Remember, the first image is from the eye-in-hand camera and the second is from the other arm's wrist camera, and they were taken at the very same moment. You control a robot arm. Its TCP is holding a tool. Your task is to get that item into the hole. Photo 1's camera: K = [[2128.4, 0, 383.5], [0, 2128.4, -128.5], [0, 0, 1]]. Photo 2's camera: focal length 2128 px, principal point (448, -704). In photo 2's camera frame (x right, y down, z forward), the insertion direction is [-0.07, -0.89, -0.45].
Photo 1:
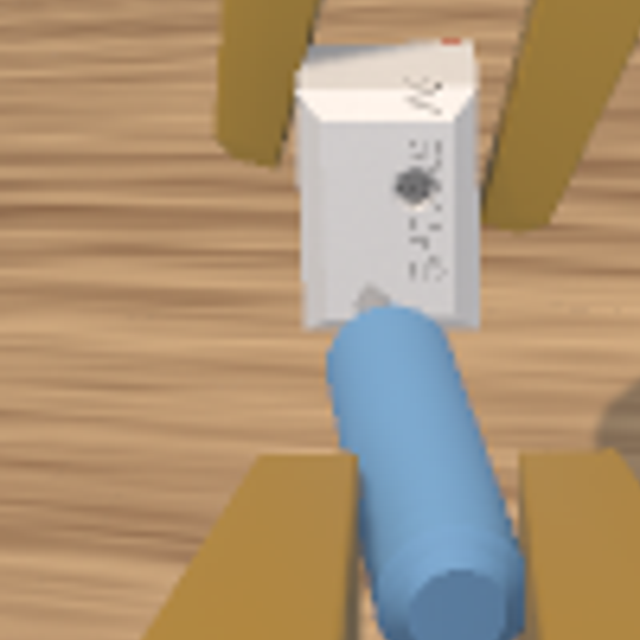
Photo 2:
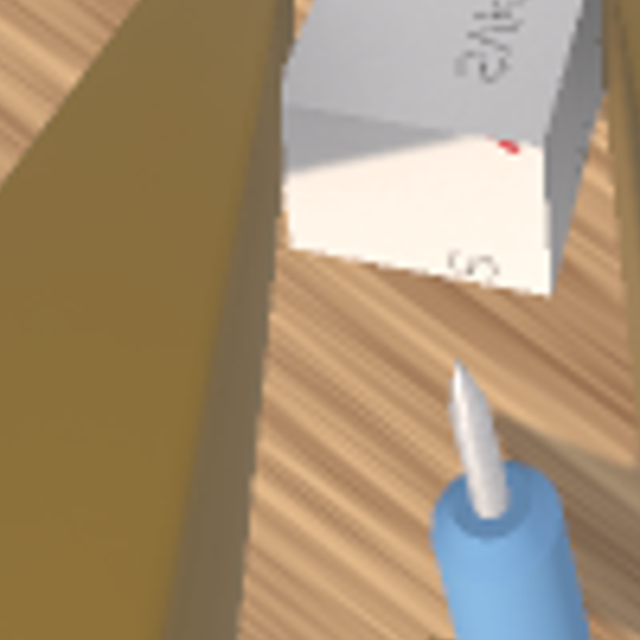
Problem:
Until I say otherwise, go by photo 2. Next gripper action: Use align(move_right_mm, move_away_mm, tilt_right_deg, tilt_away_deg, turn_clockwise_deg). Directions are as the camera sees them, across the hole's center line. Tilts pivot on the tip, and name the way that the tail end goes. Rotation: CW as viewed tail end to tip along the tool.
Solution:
align(3.8, -1.9, -6, 5, 0)
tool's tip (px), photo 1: (367, 285)
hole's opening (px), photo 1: (415, 189)
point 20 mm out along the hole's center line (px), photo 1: (414, 277)
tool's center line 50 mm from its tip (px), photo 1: (447, 577)
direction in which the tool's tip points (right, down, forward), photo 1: [-0.11, -0.20, 0.97]
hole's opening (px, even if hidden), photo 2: (495, 186)
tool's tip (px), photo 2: (457, 362)
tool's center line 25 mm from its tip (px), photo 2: (513, 592)
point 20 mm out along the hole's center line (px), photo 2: (510, 376)
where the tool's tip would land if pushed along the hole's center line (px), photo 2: (439, 170)
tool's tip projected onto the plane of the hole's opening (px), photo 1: (372, 194)
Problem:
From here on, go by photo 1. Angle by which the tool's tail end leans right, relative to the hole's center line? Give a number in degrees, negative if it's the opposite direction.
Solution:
7
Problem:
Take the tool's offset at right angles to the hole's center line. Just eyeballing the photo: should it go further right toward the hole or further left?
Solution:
It should go further right.
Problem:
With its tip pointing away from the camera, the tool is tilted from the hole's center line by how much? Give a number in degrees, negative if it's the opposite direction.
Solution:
3
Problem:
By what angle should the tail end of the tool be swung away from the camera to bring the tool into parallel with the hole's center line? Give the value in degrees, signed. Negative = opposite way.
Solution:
3
